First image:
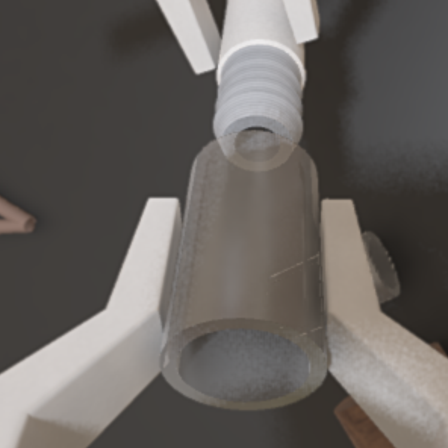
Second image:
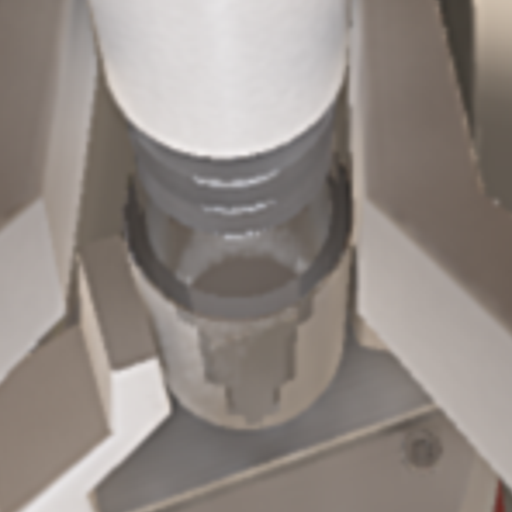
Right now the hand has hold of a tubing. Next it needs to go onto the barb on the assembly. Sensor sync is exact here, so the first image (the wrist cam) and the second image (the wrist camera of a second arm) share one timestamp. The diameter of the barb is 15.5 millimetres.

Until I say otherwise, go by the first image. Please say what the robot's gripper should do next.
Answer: It's lined up and straight, so guide it straight on.
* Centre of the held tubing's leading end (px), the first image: [254, 178]
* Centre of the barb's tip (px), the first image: [257, 144]
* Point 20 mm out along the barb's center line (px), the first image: [252, 232]
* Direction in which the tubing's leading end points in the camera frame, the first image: [0.01, -0.66, 0.75]
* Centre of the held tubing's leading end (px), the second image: [238, 206]
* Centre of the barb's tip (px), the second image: [235, 164]
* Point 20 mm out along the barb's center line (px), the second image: [243, 254]
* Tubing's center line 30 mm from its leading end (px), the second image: [247, 320]
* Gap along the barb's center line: 9 mm
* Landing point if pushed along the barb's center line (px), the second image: [234, 165]
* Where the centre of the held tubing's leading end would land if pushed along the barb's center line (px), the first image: [256, 144]
